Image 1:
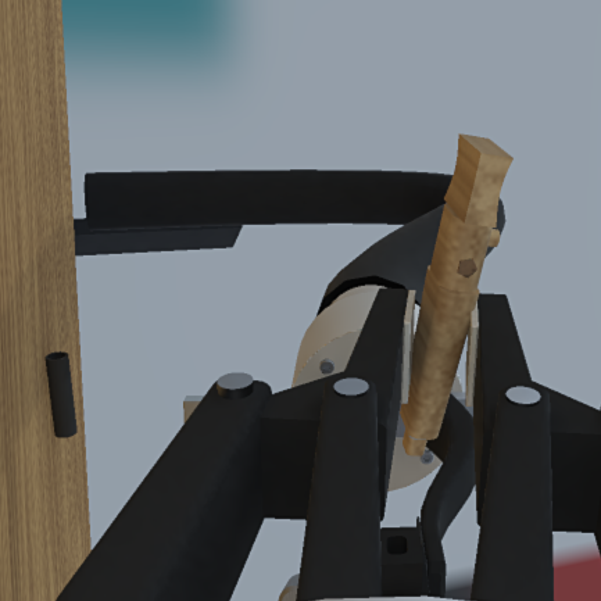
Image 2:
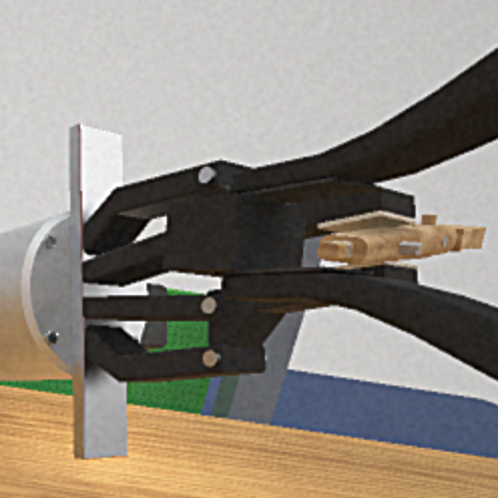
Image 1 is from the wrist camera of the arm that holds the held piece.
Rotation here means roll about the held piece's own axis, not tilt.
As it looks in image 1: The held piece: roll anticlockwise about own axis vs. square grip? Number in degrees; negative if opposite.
16.5
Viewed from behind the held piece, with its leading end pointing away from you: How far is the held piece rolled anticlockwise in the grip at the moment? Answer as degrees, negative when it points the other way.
16.5
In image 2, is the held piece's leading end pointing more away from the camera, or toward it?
Toward
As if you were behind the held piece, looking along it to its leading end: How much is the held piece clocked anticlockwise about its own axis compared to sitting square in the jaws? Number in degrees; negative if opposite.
16.5
